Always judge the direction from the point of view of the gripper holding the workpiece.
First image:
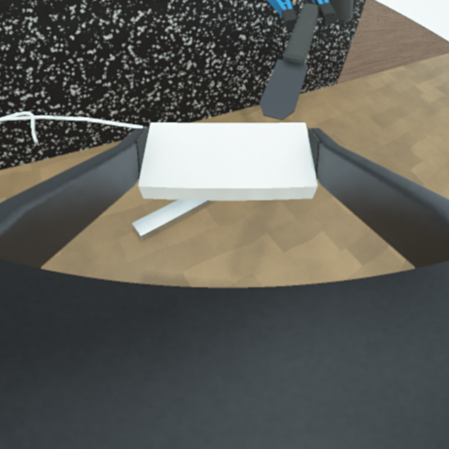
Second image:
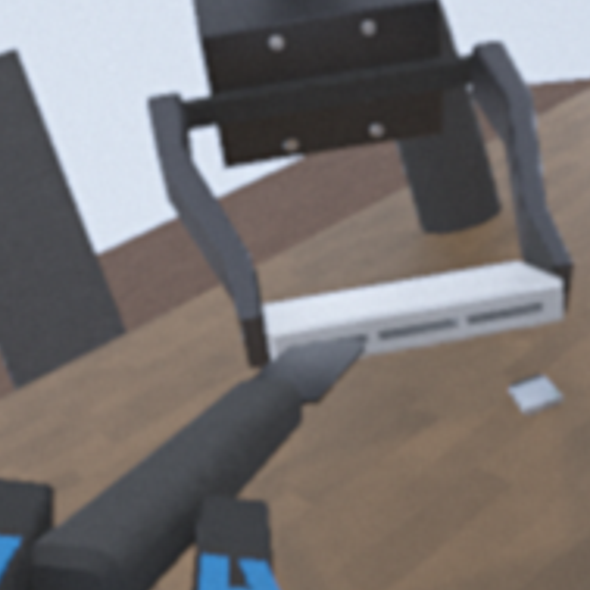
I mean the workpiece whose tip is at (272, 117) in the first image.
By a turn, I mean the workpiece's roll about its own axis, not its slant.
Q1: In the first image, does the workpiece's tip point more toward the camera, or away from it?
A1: toward
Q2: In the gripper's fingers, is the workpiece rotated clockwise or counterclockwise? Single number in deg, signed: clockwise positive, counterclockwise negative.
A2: -12
